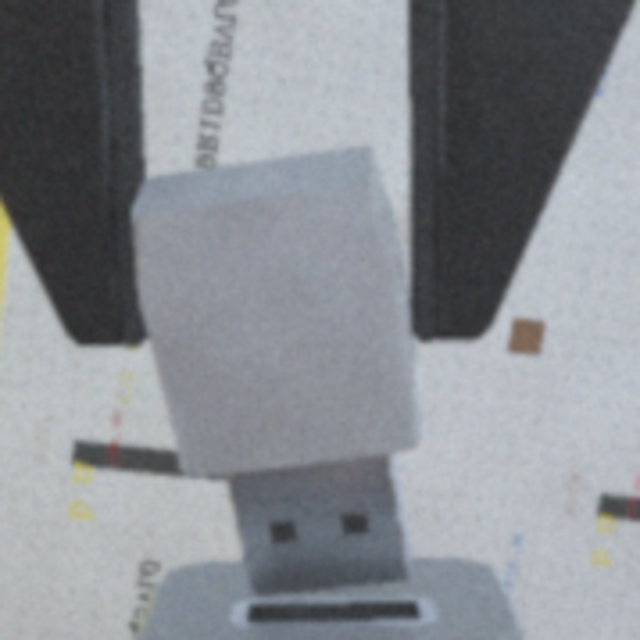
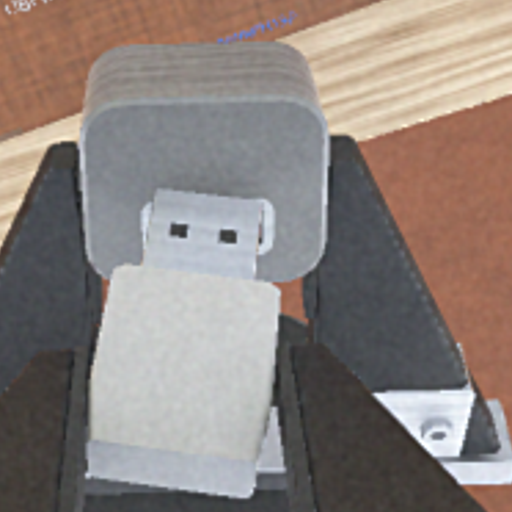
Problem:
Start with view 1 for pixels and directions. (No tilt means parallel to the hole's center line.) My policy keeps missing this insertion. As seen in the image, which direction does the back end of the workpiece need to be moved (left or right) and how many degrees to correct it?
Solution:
Right, 8.5 degrees
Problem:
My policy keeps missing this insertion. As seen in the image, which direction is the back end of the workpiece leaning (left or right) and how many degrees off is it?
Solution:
Left, 8.5 degrees
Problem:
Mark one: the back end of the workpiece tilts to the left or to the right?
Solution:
left
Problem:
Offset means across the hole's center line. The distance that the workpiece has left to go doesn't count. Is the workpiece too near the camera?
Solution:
No
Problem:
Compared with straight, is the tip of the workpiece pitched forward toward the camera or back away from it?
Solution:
The tip is pitched back away from the camera.
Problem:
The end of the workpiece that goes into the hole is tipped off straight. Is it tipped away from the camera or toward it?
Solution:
away
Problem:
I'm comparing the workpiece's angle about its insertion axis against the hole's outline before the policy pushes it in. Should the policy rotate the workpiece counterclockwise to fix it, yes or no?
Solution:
Yes.
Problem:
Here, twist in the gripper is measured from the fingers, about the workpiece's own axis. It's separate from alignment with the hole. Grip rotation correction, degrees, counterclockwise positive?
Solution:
+2.8°
